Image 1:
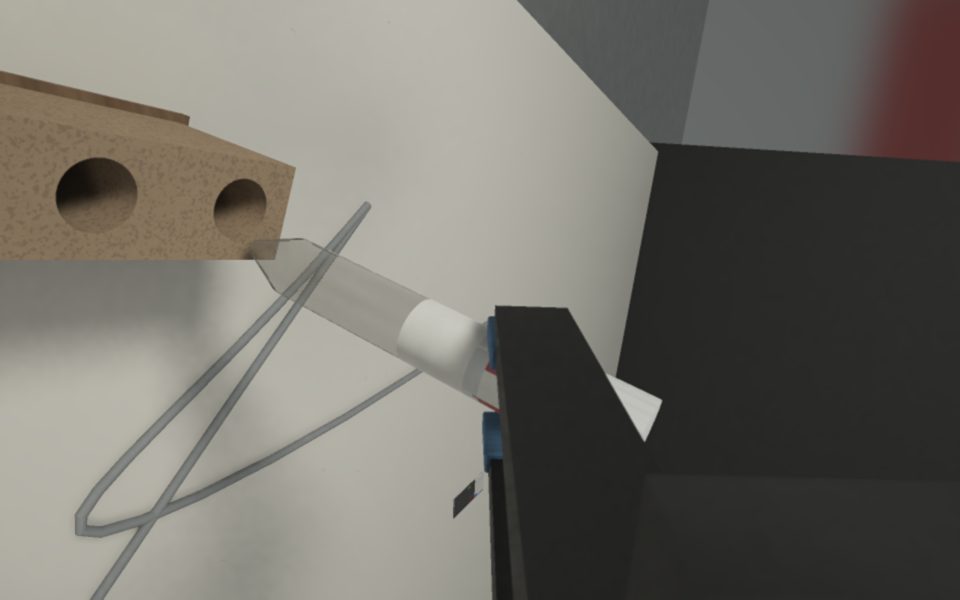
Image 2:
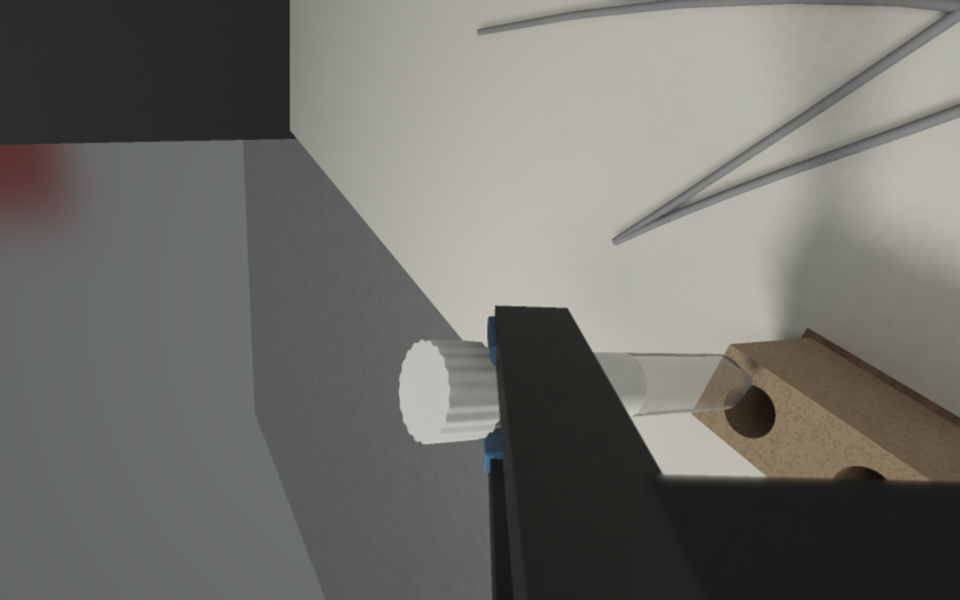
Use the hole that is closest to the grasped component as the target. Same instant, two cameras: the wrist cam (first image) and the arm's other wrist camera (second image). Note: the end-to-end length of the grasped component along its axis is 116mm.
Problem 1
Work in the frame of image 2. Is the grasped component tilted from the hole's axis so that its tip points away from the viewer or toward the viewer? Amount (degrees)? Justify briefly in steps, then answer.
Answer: Tip at (746, 380)
50 mm back along its center line: (640, 384)
If it were straight, that would be at (644, 396)
The difference has a component of 1.6 px away from the viewer
At about 3.03 px/mm, that's 1.6 / 3.03 = 0.5 mm
Its back end leans asin(0.5 / 50) = 1° that way, so its tip points toward the viewer
Final answer: toward, 1 deg

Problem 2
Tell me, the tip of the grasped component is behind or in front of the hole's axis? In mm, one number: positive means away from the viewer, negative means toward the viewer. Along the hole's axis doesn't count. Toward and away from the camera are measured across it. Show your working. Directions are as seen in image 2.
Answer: Image 2: tip at (746, 380), hole at (748, 411)
Image 1: tip at (254, 246), hole at (241, 209)
Let g be the gap along the axis, d the offset away from image 2's camera, and s the offset downward in image 2
s ≈ -9.3 mm
In image 2 it looks -2.0 mm out along the axis: 0.51 g + 0.86 d + 0.04 s = -2.0
In image 1 it looks 8.1 mm across the axis (down is positive): -0.89 d - 0.46 s = 8.1
Solving: g = 4.0 mm, d = -4.3 mm
Final answer: -4.3

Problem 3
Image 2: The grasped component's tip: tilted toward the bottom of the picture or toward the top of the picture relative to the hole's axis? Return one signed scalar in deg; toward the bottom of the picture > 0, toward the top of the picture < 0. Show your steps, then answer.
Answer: Tip at (746, 380)
50 mm back along its center line: (640, 384)
If it were straight, that would be at (644, 396)
The difference has a component of 12.5 px toward the top of the picture
At about 3.86 px/mm, that's 12.5 / 3.86 = 3.2 mm
Its back end leans asin(3.2 / 50) = 4° that way, so its tip points toward the bottom of the picture
Final answer: 4
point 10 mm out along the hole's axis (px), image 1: (265, 220)
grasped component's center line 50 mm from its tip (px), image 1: (393, 318)
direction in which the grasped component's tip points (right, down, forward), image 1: [-0.84, -0.39, 0.37]
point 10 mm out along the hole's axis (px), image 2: (731, 414)
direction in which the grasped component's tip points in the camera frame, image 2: [0.82, 0.06, 0.57]
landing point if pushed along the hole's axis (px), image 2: (753, 379)
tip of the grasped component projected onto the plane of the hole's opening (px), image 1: (245, 242)

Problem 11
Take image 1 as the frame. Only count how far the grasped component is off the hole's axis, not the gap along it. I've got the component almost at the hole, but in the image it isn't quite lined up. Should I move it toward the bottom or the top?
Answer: top

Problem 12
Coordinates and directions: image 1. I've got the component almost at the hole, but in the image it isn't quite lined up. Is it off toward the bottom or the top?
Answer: bottom

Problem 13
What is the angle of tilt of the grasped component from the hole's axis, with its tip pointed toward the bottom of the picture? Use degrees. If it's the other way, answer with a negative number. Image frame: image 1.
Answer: -1
